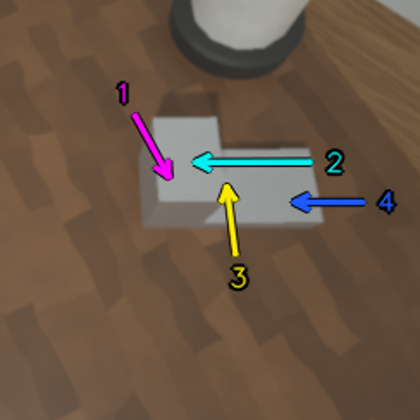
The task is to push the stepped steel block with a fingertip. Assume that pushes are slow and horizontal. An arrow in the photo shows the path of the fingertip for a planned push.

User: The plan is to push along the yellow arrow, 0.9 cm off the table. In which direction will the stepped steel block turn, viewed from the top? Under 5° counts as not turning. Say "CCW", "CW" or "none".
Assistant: CCW
